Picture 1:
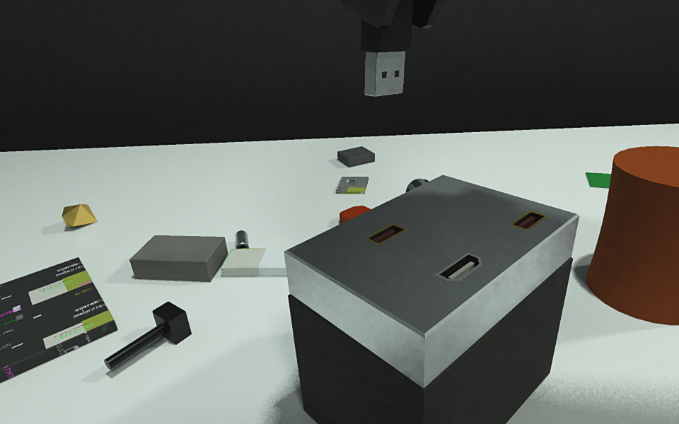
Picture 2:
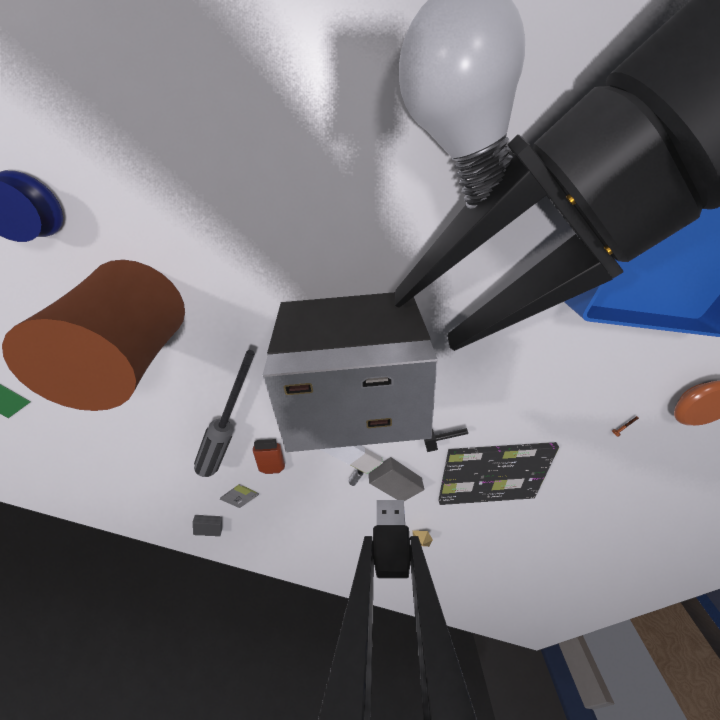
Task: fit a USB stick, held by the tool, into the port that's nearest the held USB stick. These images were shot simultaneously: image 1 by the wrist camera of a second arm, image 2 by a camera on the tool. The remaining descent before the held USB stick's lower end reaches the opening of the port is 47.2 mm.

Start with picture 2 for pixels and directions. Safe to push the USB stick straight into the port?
Not yet. Tilt the USB stick's rear end 6° to the right, pivoting on its tip. Then slide it straight in.
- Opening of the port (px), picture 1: [386, 233]
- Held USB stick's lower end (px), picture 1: [383, 93]
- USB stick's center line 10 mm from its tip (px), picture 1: [385, 58]
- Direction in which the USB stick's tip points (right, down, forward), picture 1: [-0.01, 0.92, 0.38]
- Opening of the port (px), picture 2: [379, 423]
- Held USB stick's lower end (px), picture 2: [390, 502]
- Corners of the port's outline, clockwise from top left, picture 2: [367, 421], [390, 419], [390, 425], [368, 427]
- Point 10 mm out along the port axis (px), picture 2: [381, 437]
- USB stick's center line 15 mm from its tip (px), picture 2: [391, 536]
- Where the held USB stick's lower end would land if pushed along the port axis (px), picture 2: [379, 423]
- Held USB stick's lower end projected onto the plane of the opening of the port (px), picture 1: [386, 233]
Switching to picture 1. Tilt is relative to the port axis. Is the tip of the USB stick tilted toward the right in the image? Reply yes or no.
no
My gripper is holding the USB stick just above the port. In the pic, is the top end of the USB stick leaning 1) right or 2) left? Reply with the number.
1
